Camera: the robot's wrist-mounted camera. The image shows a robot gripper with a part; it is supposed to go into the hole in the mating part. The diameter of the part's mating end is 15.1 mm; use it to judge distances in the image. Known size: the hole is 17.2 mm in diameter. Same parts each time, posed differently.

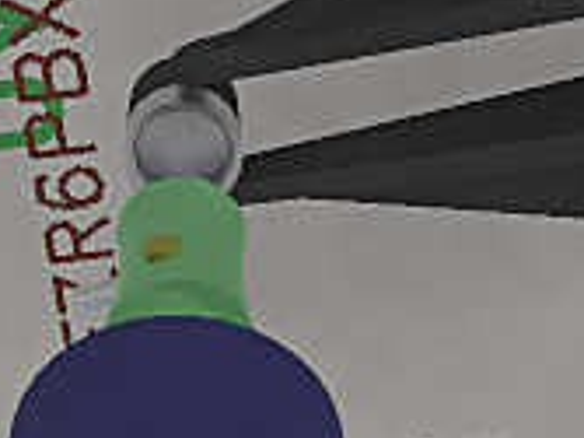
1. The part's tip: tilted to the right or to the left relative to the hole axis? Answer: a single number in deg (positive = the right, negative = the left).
0
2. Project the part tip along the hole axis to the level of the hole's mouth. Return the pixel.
(182, 157)
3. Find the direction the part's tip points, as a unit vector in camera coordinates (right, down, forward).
[-0.01, -0.43, 0.90]

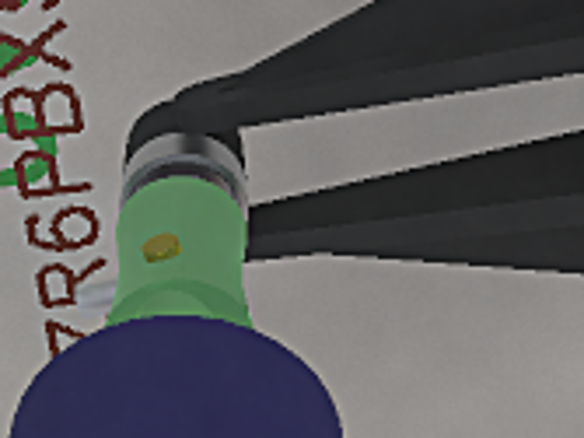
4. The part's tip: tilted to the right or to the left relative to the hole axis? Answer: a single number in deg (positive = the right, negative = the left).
0
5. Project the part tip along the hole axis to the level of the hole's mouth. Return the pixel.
(181, 208)
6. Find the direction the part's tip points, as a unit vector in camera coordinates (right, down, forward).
[-0.01, -0.43, 0.90]

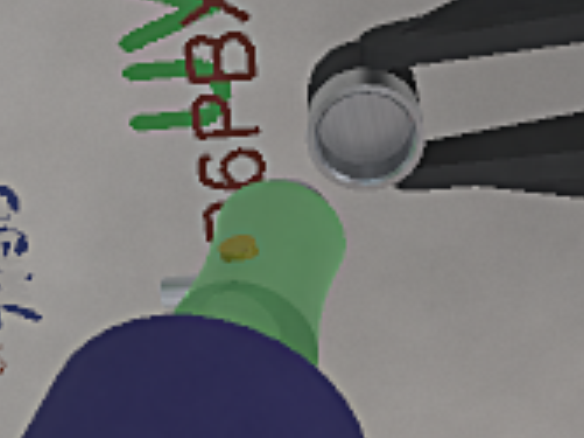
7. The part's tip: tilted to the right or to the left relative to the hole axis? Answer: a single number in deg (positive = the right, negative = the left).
8
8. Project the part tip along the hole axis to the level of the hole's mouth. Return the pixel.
(291, 143)
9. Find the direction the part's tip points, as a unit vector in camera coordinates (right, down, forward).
[0.23, -0.42, 0.88]
